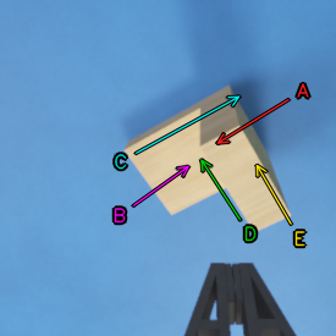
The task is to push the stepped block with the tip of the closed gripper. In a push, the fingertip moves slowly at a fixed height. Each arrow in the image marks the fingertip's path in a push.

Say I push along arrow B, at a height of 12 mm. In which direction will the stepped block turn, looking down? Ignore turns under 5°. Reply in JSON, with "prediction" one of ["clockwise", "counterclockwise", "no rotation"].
{"prediction": "no rotation"}
